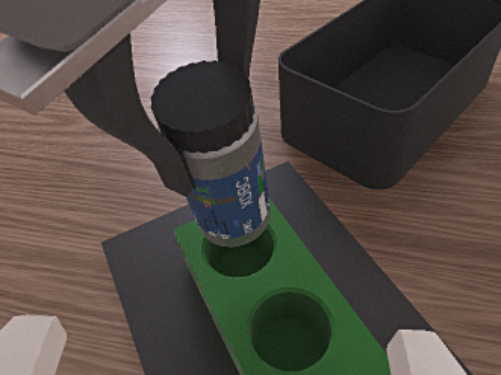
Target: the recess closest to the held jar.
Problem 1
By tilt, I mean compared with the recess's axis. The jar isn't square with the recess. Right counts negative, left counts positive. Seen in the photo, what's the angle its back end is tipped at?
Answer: 3°
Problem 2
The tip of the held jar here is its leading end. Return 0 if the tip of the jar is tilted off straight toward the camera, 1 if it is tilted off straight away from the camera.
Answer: 1
